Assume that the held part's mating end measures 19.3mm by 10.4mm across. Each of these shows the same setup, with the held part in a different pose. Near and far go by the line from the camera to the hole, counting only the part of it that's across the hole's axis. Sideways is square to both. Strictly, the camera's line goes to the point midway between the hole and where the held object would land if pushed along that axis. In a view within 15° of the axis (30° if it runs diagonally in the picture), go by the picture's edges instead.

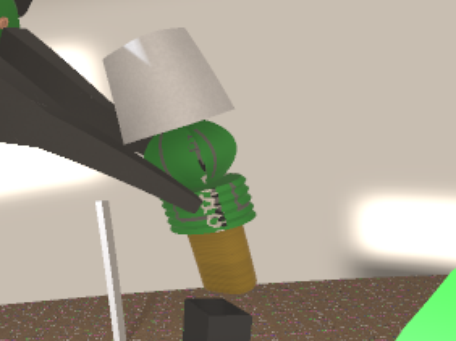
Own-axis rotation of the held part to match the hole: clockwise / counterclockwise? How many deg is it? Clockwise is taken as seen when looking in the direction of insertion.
Clockwise, 28.8 degrees
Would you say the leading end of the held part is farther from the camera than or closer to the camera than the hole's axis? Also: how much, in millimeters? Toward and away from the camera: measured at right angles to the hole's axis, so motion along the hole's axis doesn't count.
Farther, 8.1 mm
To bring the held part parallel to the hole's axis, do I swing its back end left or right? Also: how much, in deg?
Right, 17.0 degrees
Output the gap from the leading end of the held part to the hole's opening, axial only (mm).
5.2 mm

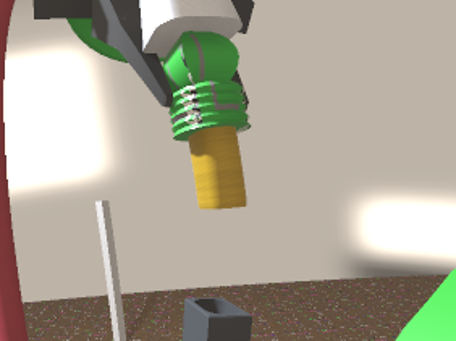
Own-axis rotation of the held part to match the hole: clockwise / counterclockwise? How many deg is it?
0.0 degrees
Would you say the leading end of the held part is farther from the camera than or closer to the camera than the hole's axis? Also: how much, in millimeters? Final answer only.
Closer, 1.6 mm
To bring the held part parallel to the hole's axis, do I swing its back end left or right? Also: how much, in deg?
Right, 7.5 degrees
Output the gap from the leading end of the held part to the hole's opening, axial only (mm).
28.7 mm
